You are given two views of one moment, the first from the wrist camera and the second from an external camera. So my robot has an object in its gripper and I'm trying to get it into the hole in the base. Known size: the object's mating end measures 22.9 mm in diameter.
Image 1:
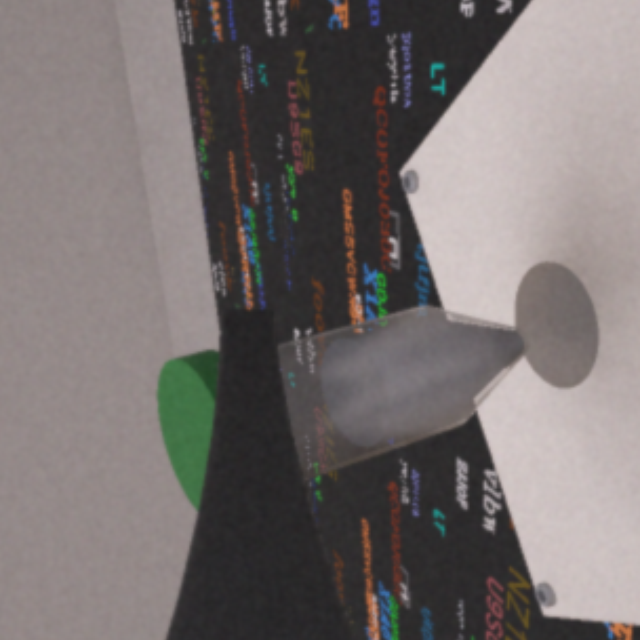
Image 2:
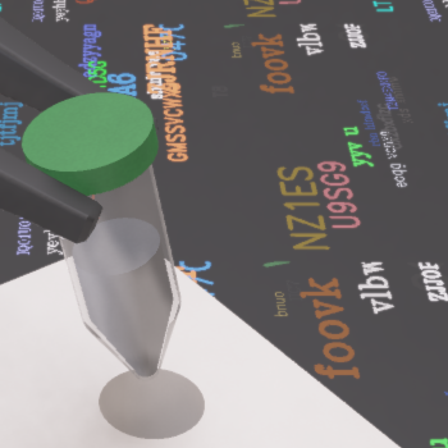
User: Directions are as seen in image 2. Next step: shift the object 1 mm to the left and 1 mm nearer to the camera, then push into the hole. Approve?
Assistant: No. That move goes the wrong way. Tilt the object's back end 12° to the right and 4° further from the camera, pivoting on its tip. Move the object 1 mm to the right and 1 mm nearer to the camera. Then push it straight in.
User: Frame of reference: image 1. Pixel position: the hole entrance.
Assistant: (553, 326)
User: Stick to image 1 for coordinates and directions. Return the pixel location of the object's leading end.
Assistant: (517, 342)
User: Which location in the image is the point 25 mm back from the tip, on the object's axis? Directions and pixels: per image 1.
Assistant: (414, 374)
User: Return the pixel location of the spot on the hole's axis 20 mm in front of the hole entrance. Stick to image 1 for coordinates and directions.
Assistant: (460, 348)
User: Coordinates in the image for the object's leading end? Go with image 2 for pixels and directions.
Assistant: (147, 372)
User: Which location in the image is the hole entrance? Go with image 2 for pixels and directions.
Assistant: (151, 402)
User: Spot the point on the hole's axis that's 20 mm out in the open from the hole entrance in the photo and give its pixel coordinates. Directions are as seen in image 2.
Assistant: (154, 337)
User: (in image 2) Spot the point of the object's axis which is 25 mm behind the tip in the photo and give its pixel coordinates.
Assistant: (127, 292)
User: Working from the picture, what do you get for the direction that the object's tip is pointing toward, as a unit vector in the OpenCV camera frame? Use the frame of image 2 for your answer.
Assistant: [0.23, 0.78, 0.59]
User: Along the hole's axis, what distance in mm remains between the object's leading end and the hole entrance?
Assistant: 9 mm
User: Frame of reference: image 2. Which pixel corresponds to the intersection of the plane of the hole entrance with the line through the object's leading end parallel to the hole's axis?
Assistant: (146, 400)
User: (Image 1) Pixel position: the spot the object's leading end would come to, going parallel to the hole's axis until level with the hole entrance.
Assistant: (557, 332)
